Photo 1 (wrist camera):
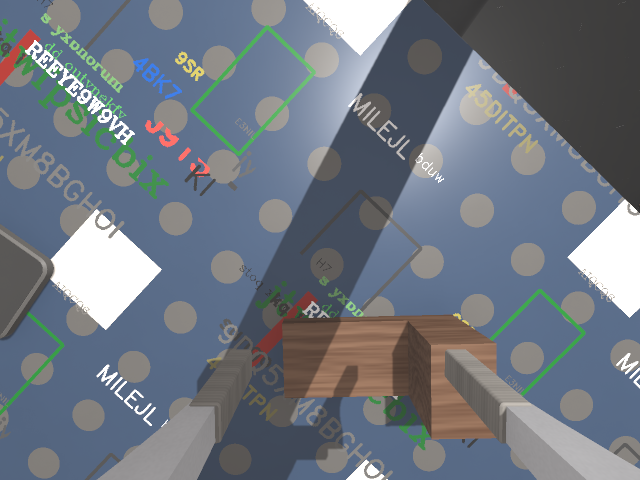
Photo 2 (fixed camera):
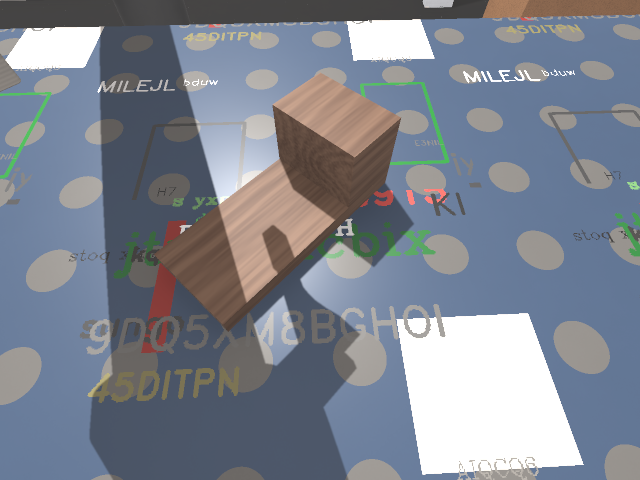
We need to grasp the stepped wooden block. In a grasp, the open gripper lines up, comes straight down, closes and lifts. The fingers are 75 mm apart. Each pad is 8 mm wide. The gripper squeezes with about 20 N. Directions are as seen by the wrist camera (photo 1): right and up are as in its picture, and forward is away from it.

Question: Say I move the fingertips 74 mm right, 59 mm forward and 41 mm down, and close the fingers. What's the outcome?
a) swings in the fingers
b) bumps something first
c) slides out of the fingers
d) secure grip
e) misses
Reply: d

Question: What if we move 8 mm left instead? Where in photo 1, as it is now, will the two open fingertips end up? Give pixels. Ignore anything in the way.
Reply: (230, 363) and (422, 363)

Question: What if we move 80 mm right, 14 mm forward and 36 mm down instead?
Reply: (440, 428) and (609, 428)

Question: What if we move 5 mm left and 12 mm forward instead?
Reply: (246, 350) and (418, 350)

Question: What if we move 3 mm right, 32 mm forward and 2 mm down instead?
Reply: (273, 337) and (419, 337)

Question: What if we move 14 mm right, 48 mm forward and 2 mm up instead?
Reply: (297, 320) and (427, 319)

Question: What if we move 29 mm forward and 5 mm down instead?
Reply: (267, 346) and (416, 346)

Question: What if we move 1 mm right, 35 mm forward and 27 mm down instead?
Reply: (271, 382) and (415, 382)
